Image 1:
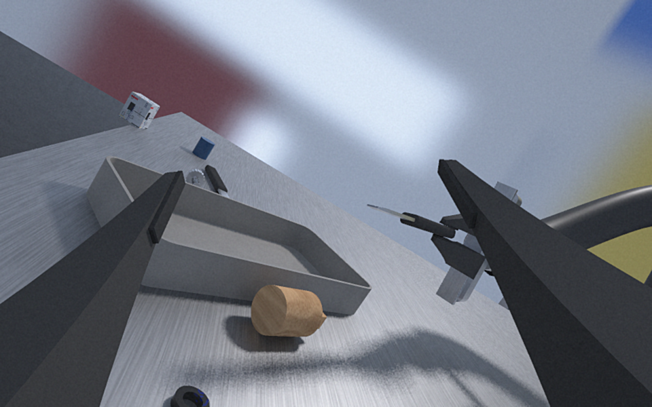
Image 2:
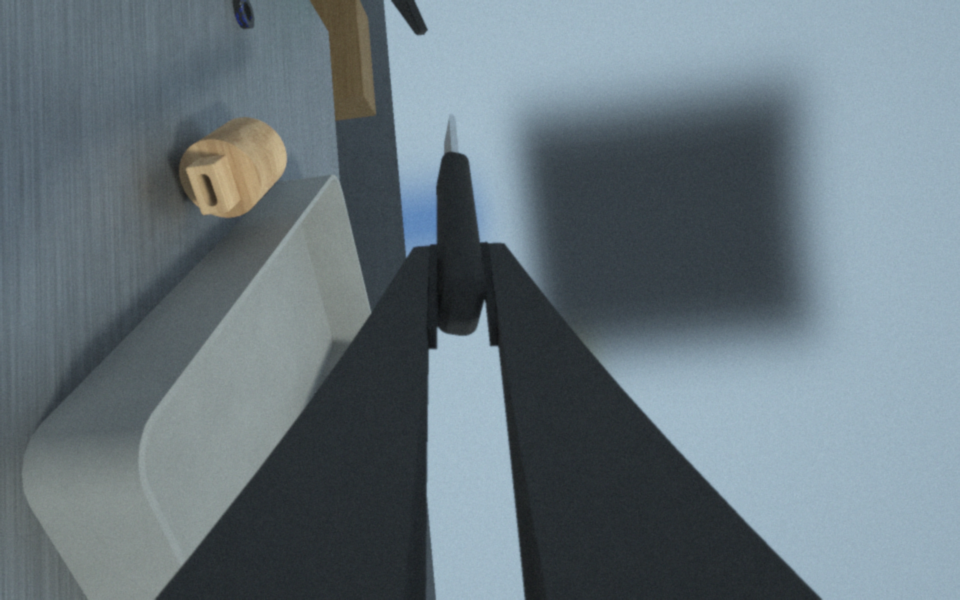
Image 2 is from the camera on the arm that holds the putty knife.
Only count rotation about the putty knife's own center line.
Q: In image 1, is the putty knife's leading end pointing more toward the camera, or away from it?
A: toward
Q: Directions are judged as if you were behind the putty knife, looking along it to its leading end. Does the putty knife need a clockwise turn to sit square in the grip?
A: no
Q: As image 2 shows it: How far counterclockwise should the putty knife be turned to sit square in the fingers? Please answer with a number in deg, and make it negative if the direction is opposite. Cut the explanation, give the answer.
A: 14
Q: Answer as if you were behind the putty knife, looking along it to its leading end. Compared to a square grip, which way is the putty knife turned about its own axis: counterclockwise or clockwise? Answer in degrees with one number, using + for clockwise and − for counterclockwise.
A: 14
